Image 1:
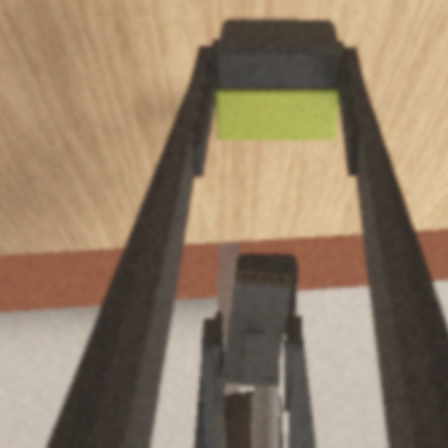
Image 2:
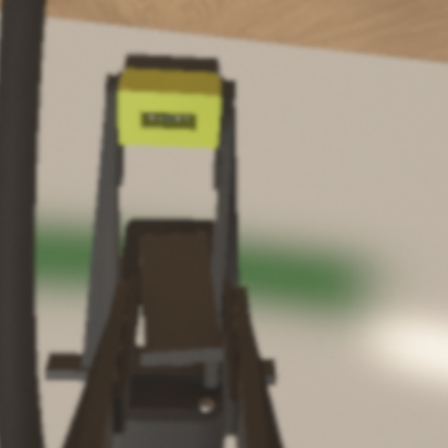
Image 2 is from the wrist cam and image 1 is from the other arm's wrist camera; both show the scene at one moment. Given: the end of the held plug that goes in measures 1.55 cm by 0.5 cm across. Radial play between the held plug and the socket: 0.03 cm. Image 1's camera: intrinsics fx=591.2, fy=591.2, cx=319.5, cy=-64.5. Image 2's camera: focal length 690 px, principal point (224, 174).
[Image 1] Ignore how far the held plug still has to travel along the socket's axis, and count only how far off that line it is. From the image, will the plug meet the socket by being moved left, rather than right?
No
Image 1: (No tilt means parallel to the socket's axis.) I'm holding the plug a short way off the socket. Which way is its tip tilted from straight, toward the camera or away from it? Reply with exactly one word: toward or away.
away
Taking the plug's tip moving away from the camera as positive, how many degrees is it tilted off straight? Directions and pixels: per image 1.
10°
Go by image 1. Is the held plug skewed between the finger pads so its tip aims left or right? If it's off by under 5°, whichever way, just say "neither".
Right
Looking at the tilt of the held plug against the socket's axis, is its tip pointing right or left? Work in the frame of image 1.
Right
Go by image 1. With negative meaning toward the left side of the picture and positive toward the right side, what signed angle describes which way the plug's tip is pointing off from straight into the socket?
+7°
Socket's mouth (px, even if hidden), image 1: (277, 118)
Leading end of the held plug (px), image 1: (263, 277)
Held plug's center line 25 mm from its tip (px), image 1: (251, 361)
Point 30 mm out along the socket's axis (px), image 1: (275, 217)
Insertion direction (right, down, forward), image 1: [0.04, -0.96, -0.27]
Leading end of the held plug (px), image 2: (172, 240)
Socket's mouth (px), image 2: (169, 120)
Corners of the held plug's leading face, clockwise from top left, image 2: (138, 235), (206, 232), (205, 245), (139, 248)
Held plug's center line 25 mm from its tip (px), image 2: (181, 337)
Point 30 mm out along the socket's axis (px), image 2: (164, 185)
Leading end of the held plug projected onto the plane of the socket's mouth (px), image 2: (179, 121)
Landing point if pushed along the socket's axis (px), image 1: (265, 118)
